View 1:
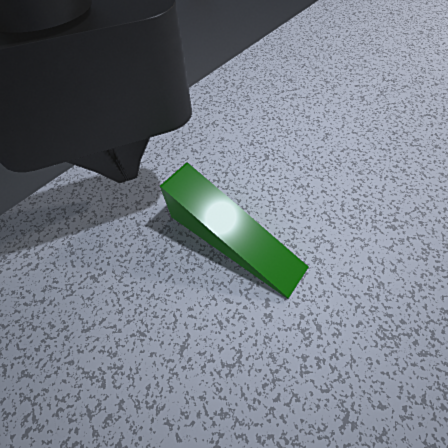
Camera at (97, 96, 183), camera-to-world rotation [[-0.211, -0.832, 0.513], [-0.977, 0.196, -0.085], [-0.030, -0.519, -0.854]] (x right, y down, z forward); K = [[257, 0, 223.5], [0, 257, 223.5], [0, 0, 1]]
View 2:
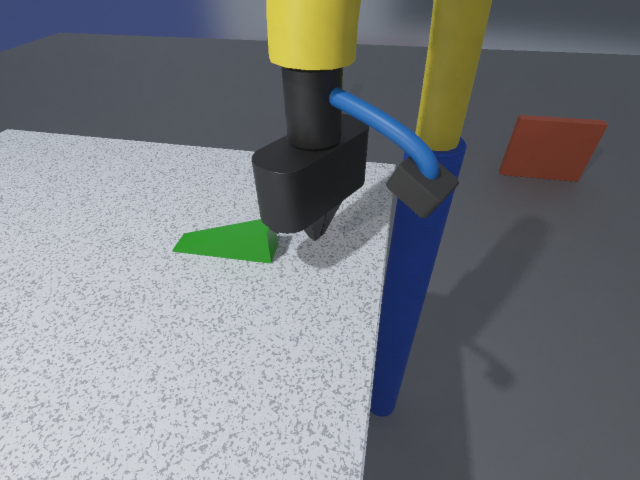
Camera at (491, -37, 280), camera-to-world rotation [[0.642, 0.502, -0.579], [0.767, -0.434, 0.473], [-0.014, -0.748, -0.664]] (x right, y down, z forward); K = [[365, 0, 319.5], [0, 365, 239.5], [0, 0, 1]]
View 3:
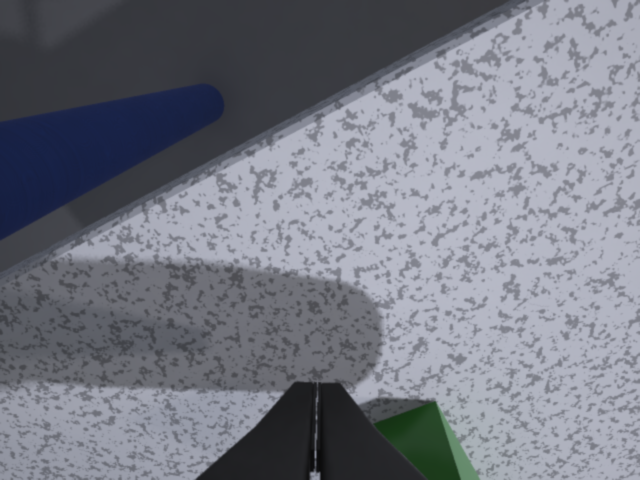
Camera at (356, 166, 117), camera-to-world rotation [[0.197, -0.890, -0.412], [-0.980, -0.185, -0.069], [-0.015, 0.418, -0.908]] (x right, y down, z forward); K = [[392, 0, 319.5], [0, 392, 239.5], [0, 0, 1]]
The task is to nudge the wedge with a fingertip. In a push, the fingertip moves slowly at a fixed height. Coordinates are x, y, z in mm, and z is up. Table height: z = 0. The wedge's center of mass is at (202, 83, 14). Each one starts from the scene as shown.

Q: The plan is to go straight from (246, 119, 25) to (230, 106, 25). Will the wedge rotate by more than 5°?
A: No

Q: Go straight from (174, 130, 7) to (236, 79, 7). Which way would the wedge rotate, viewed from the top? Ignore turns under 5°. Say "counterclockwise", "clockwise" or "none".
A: clockwise

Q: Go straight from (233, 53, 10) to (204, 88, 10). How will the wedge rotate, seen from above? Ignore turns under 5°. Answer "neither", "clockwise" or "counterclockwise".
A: counterclockwise
